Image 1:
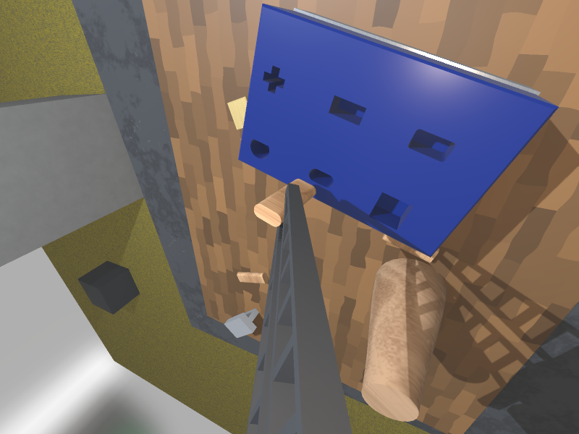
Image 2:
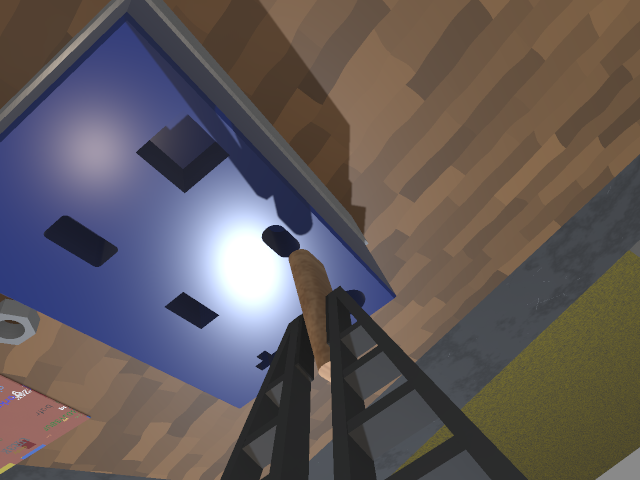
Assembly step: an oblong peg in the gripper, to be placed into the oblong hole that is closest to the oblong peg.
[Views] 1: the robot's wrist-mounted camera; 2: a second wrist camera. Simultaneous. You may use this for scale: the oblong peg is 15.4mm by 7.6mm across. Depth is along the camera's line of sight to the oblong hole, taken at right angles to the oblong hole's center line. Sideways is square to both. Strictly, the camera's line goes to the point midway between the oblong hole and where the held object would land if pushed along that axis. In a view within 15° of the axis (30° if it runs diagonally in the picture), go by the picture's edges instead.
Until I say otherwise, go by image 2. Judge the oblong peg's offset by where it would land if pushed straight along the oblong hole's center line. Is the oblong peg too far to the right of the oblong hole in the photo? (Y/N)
Y

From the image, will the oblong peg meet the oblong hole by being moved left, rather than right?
Yes

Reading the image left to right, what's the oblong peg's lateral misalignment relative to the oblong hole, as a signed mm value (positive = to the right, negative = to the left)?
+5.4 mm

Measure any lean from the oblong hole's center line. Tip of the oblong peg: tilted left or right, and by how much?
Right by 3.4°

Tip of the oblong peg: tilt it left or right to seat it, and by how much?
Left by 3.4°

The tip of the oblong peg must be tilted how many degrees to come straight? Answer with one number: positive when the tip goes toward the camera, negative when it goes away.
-3.7°

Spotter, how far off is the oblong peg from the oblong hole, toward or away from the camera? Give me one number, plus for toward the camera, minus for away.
-2.9 mm
